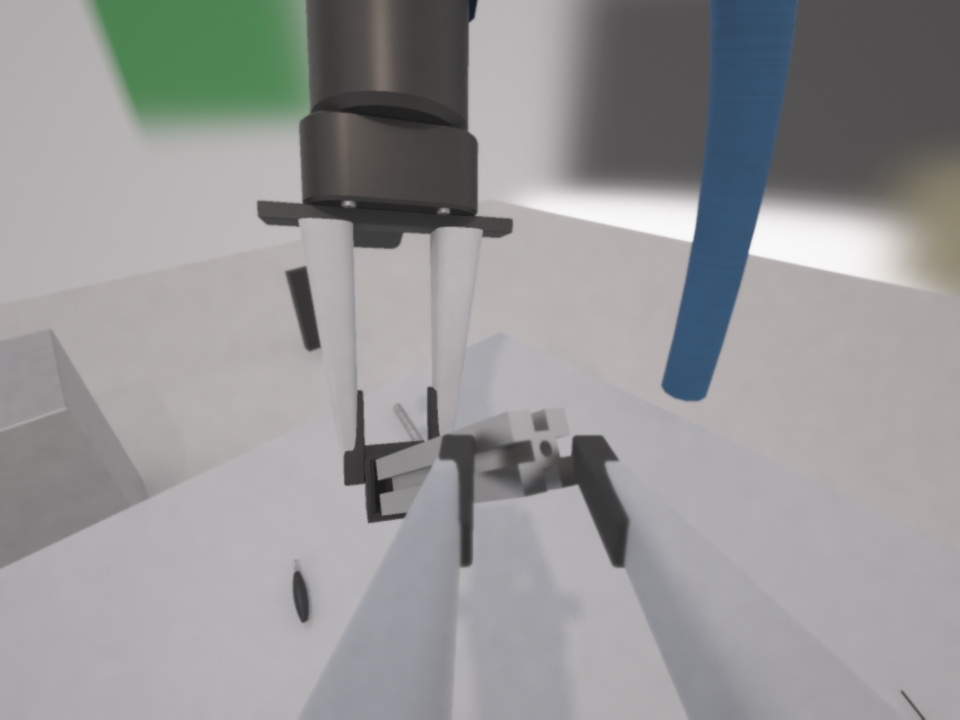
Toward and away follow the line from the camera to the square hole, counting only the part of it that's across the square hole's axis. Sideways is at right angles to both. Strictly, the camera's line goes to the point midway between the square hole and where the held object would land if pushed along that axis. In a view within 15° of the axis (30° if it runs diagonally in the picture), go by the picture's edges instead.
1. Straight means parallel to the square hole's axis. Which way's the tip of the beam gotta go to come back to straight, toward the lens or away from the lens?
Toward
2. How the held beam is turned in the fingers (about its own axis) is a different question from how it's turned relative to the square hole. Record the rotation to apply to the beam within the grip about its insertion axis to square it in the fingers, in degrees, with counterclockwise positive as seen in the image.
-13°
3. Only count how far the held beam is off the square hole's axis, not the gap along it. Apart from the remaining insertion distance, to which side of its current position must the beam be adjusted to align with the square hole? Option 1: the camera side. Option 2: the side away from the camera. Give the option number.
2
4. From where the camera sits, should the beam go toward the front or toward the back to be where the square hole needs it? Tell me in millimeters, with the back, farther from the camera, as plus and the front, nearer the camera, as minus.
+3.1 mm
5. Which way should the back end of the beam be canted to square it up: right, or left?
It should be canted left.
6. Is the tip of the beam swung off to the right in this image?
No.
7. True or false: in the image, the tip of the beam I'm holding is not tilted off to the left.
False
